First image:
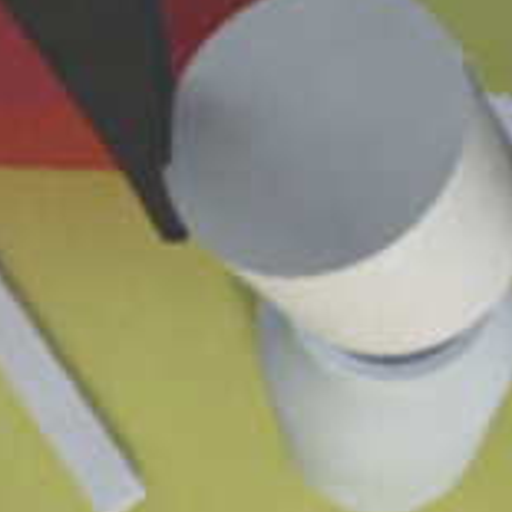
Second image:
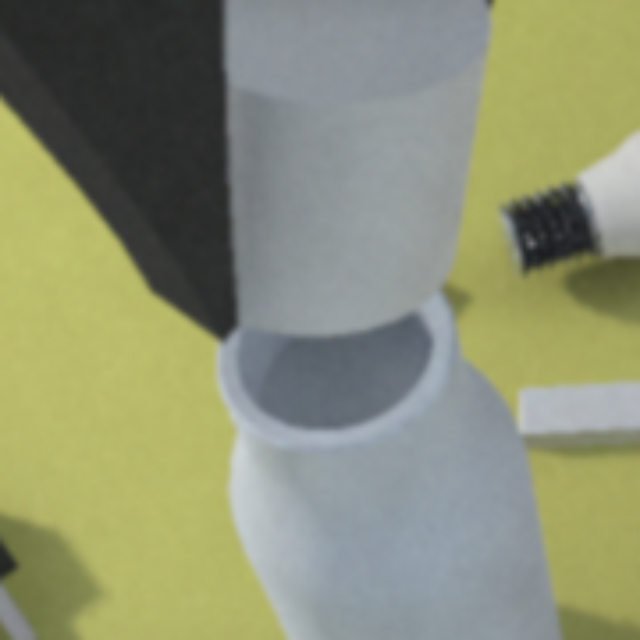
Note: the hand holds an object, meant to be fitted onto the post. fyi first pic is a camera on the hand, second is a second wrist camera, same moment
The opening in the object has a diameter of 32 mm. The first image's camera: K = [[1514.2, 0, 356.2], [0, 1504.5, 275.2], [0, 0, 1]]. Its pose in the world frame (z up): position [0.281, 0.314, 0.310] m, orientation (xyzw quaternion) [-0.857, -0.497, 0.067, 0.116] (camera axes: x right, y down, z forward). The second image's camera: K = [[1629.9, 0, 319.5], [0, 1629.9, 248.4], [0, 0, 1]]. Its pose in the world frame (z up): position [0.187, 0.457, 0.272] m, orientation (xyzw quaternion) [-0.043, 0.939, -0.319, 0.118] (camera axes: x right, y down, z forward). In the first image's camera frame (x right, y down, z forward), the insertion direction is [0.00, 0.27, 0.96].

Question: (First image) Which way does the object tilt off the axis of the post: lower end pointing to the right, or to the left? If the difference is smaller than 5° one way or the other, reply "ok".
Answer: Right

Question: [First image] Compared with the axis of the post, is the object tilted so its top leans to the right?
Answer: No

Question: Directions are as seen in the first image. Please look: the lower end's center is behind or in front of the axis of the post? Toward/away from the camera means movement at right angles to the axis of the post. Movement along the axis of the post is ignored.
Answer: Behind

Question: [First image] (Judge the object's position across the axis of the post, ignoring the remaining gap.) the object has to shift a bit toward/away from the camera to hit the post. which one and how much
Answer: toward, 0.9 mm

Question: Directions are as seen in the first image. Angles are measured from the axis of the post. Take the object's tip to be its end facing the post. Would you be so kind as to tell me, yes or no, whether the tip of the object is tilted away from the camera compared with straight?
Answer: No

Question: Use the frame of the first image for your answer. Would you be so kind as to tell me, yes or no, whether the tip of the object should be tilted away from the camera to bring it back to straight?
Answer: Yes

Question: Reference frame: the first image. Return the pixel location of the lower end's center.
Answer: x=395, y=221

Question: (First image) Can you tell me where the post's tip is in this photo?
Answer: x=391, y=277

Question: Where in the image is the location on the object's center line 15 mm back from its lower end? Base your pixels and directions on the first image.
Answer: x=356, y=176

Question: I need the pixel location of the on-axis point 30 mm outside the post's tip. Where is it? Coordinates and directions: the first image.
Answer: x=396, y=211

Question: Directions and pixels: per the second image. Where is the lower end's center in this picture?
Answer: x=302, y=233

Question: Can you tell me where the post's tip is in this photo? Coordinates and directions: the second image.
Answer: x=334, y=344

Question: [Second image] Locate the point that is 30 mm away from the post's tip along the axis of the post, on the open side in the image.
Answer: x=283, y=191

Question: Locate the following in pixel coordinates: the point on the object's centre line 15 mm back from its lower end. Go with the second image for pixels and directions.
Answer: x=311, y=125

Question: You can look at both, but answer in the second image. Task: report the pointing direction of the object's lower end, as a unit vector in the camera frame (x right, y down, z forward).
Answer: [-0.07, 0.77, 0.64]

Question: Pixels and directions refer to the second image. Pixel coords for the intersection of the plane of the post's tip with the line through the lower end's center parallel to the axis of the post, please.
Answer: x=340, y=347

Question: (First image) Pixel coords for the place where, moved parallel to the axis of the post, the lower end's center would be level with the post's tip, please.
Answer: x=390, y=270
